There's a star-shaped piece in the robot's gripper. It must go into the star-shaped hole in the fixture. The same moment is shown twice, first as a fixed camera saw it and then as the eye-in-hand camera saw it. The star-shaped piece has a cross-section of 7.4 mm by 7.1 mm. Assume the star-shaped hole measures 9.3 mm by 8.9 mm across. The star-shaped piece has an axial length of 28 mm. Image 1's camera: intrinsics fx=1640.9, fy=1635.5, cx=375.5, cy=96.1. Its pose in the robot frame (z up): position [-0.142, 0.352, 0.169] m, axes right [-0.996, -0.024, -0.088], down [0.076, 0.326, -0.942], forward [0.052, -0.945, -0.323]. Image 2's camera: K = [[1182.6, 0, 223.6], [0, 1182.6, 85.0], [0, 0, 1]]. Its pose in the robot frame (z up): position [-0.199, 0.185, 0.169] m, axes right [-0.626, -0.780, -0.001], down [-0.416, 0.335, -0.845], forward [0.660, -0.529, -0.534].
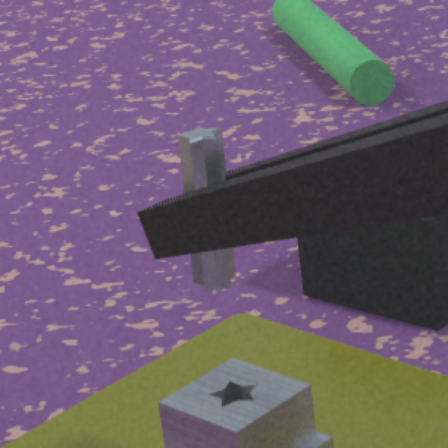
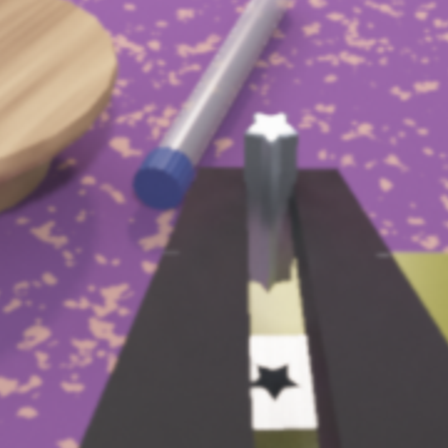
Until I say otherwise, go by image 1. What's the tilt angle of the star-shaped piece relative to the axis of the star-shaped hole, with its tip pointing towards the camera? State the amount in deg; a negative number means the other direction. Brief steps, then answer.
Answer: If it were straight, the star-shaped piece would be seen about 65° from end-on
It's seen about 63° from end-on
Its top leans 65 - 63 = 2° towards the camera, so its tip points away from the camera
Answer: -2

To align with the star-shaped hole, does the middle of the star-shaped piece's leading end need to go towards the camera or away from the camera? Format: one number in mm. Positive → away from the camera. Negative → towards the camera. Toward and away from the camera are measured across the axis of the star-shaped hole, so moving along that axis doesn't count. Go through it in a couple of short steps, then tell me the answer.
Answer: Image 1: tip at (216, 284), star-shaped hole at (234, 393)
Image 2: tip at (267, 277), star-shaped hole at (273, 380)
Let g be the gap along the axis, d the offset away from image 1's camera, and s the offset to the right in image 1
s ≈ -0.7 mm
In image 1 it looks 18.9 mm out along the axis: 0.88 g + 0.48 d = 18.9
In image 2 it looks -1.4 mm across the axis (right is positive): 0.62 d + 0.79 s = -1.4
Solving: g = 22.2 mm, d = -1.4 mm
Answer: 1.4

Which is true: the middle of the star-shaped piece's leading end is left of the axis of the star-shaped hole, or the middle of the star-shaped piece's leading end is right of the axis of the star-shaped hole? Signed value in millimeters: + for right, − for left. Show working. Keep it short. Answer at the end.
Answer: Tip at (216, 284), star-shaped hole at (234, 393)
Gap along the axis ≈ 22.2 mm
Pushed straight in, it lands at (231, 397)
Its miss has a component of 4.2 px left
Scale that way ≈ 5.67 px/mm
Offset = 4.2 / 5.67 = 0.7 mm
Answer: -0.7
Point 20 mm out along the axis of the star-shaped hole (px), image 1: (221, 292)
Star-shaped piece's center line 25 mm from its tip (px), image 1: (202, 151)
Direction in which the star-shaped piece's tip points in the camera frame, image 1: [0.05, 0.93, 0.35]
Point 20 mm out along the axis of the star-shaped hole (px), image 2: (276, 286)
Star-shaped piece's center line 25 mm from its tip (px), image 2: (270, 146)
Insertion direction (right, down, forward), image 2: [0.00, 0.85, 0.53]
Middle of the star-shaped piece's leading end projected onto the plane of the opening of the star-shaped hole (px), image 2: (264, 382)

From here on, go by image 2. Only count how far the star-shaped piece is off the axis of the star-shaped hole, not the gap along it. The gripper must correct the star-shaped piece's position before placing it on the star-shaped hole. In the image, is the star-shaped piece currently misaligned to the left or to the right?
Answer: To the left

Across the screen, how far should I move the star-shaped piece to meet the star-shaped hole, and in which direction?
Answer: 1.4 mm to the right
